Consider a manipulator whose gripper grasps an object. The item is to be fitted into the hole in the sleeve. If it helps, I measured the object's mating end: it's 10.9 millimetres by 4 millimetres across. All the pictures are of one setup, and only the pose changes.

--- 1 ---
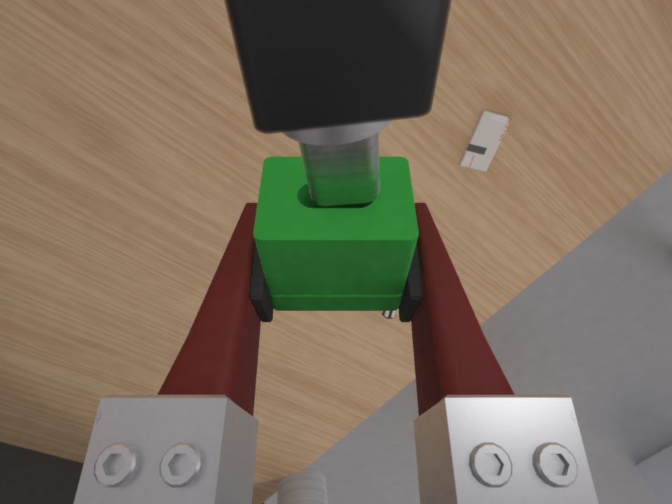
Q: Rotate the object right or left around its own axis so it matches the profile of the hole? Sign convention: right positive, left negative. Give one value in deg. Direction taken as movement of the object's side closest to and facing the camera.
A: -1.6
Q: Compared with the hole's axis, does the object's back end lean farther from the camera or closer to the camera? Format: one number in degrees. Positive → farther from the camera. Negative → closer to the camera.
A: -1.3
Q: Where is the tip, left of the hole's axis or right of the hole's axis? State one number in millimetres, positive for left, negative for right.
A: -1.5
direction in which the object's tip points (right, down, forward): [0.10, 0.55, 0.83]

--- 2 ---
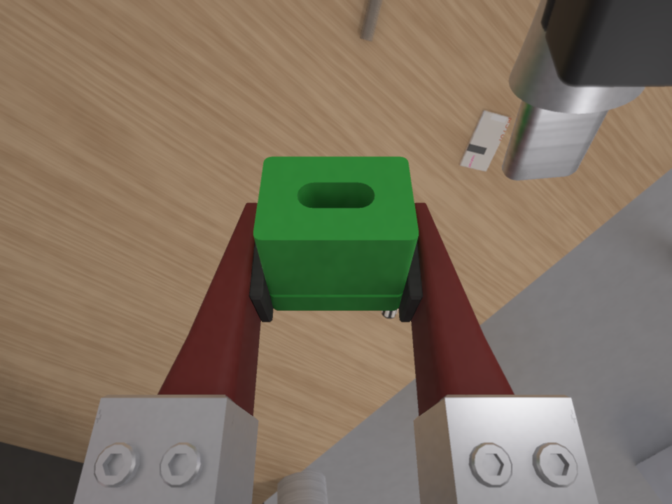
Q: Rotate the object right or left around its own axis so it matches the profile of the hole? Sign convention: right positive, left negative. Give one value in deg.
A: 0.1
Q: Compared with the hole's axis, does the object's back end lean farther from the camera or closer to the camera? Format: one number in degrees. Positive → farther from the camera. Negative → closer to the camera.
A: -5.8
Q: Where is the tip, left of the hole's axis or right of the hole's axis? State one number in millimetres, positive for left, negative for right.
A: -28.8
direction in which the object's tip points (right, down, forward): [0.13, 0.51, 0.85]

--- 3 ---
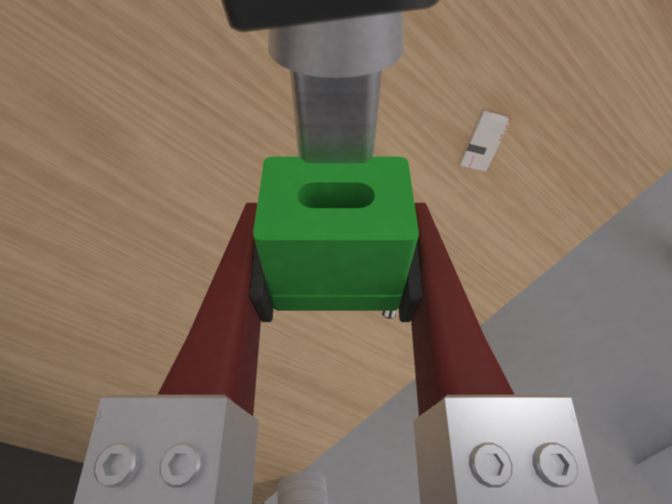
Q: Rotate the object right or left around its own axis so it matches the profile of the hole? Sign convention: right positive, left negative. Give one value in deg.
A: 0.0
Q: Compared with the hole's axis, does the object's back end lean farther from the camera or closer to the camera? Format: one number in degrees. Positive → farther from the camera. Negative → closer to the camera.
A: 0.0
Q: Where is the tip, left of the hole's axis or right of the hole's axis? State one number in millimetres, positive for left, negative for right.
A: 0.0
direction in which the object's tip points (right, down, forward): [0.00, 0.57, 0.82]
